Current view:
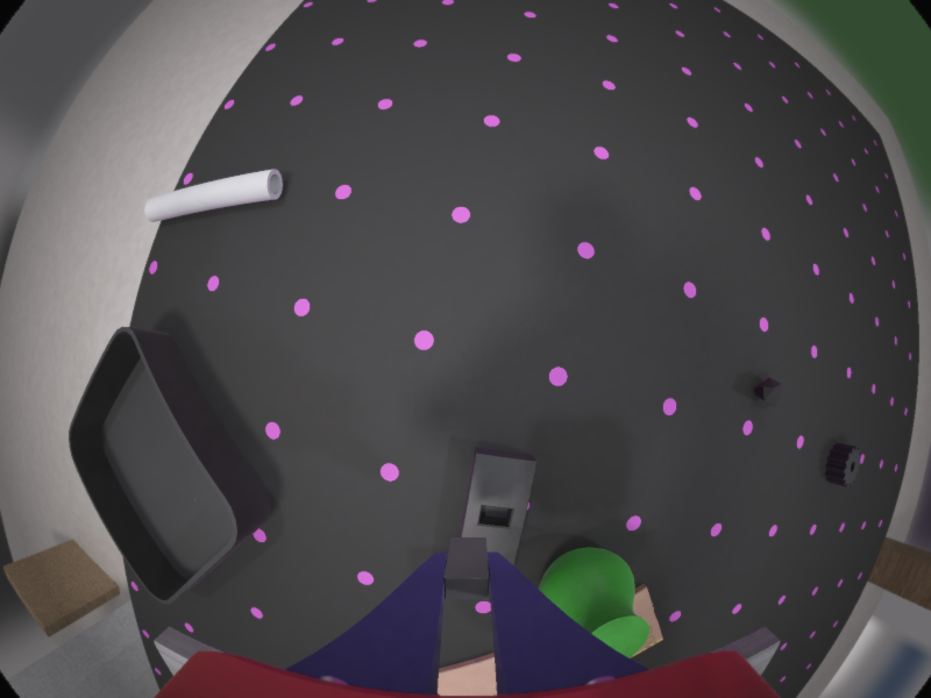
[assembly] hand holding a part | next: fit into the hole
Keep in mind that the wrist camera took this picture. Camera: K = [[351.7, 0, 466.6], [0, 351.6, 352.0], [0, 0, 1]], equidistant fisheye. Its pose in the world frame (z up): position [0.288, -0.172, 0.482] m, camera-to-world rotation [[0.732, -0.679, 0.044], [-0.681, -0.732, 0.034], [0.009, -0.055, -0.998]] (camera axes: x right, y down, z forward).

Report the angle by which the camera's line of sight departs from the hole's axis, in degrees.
24
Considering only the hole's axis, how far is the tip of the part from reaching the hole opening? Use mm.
27.8 mm
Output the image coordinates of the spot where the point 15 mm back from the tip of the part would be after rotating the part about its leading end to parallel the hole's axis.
(469, 570)
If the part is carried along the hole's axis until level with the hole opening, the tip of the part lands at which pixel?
(467, 514)
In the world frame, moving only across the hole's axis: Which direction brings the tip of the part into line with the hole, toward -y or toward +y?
-y
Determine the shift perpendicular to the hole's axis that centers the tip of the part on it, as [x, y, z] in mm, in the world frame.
[7.3, -8.6, 0.0]
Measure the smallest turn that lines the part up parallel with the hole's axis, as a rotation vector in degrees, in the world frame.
[4, -1, 0]
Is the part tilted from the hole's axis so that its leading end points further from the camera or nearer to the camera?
Further
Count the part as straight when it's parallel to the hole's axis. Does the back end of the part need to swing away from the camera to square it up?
Yes
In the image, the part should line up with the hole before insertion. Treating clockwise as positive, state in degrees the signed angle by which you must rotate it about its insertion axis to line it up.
+9°
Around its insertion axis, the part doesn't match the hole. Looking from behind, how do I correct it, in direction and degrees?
Clockwise by 9°
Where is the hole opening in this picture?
(495, 517)
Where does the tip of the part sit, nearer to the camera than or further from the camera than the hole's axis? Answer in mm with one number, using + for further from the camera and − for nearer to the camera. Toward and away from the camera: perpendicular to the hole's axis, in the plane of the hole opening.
-2.7
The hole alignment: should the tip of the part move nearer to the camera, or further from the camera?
Further
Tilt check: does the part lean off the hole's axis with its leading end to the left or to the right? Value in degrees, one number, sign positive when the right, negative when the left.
1
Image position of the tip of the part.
(468, 546)
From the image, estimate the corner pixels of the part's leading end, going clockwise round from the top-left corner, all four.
(450, 536), (486, 537), (485, 556), (451, 556)
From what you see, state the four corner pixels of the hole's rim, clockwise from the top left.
(482, 506), (512, 509), (508, 527), (478, 524)
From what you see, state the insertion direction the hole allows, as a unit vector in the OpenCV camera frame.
[-0.01, 0.05, 1.00]
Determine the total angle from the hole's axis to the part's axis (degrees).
4
